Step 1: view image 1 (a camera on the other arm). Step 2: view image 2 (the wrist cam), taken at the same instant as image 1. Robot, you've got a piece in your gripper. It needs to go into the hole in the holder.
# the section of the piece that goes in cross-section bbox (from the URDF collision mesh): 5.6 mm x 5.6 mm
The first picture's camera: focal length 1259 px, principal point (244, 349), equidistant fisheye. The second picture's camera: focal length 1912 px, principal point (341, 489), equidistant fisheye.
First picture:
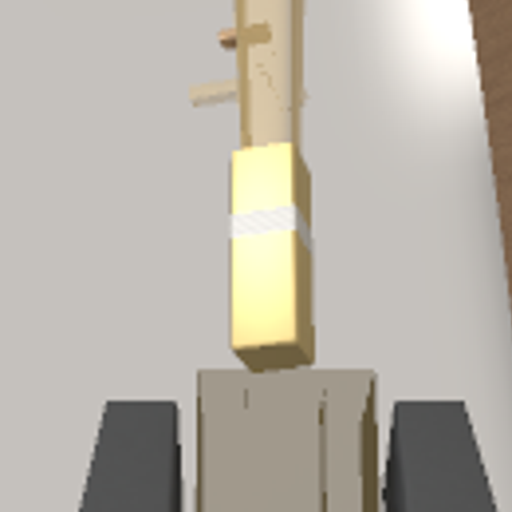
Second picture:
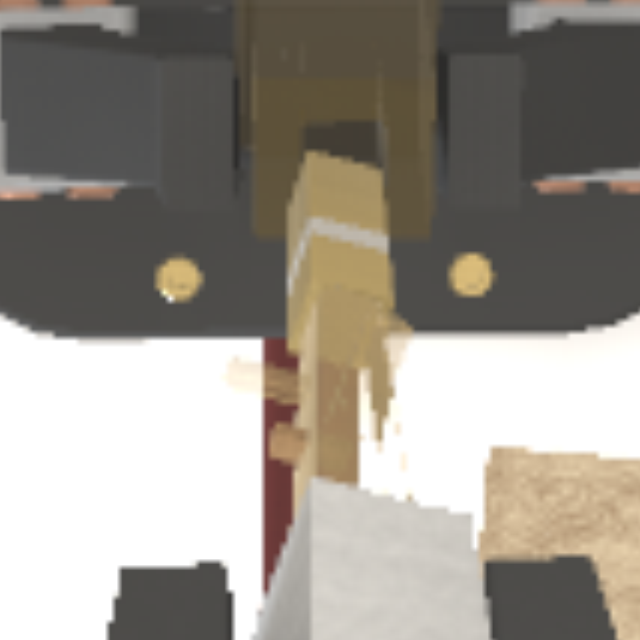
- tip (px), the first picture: (273, 358)
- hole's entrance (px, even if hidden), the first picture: (283, 399)
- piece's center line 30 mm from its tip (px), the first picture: (269, 47)
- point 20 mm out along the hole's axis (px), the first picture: (280, 178)
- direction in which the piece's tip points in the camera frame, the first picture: [0.00, 0.93, -0.38]
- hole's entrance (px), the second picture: (343, 159)
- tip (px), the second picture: (333, 190)
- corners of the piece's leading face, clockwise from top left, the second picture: (308, 147), (382, 167), (358, 232), (285, 213)
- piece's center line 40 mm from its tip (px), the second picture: (352, 548)
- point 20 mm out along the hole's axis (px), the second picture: (353, 306)
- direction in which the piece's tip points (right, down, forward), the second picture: [-0.03, -0.61, 0.79]
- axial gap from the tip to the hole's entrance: 3.2 mm
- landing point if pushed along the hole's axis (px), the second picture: (332, 169)
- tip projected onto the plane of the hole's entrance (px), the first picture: (273, 396)

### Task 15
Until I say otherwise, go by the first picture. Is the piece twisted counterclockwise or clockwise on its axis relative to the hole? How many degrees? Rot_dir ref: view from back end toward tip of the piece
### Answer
clockwise, 17°

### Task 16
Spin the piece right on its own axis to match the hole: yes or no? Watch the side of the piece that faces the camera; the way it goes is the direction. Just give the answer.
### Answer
yes

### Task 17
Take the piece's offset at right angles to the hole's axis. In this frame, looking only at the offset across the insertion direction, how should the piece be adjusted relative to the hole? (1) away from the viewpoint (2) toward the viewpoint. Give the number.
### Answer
1

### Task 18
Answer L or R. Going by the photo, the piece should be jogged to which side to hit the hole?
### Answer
R

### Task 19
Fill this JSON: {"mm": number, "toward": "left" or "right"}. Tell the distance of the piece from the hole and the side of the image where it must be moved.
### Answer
{"mm": 0.8, "toward": "right"}
